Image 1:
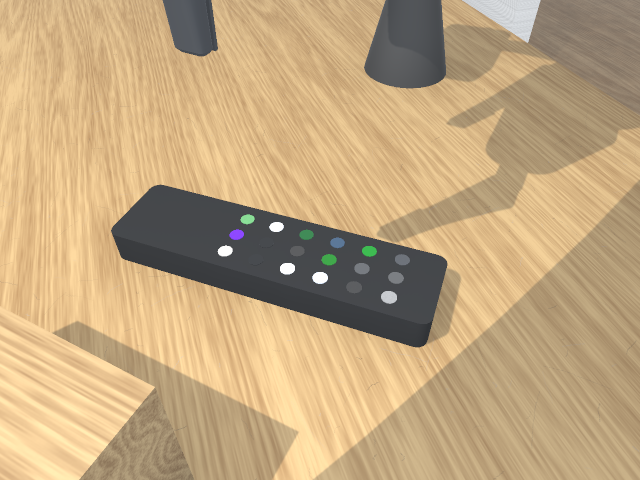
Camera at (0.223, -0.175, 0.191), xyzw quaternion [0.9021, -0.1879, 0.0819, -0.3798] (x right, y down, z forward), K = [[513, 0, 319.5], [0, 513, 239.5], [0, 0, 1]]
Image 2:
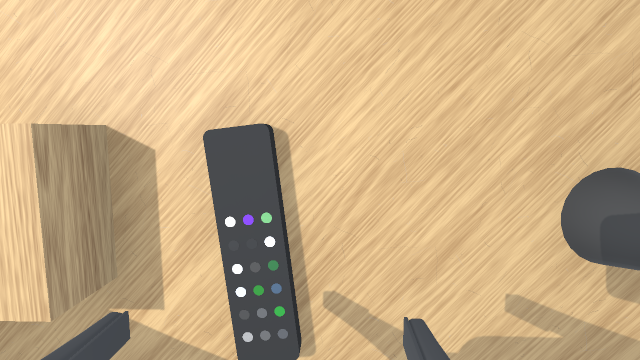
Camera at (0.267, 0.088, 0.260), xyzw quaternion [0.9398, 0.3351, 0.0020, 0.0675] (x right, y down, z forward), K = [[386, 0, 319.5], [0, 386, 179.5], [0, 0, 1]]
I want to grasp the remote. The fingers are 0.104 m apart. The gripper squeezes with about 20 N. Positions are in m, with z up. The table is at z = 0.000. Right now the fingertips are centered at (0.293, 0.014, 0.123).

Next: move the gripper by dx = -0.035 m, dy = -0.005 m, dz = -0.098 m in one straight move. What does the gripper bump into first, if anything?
Nothing

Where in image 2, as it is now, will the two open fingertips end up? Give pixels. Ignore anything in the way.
(163, 219) and (327, 221)

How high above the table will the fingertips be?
0.025 m

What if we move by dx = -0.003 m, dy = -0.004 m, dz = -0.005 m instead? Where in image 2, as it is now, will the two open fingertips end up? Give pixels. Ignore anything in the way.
(124, 322) and (388, 328)

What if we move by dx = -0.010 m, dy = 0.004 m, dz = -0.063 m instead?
(180, 250) and (373, 253)

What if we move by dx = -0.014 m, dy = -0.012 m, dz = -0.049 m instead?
(144, 276) and (348, 280)

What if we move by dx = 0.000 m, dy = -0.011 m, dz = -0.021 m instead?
(141, 318) and (378, 323)

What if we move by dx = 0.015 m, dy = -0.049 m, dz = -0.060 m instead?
(158, 349) and (346, 354)

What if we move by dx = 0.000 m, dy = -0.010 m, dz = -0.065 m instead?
(180, 279) and (369, 283)
